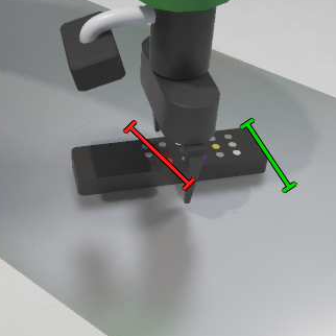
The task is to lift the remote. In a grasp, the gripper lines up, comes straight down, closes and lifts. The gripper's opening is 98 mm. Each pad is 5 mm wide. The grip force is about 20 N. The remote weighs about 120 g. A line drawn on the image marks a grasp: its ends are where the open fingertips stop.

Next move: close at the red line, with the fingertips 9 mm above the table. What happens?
It's held firmly, and lifts cleanly.
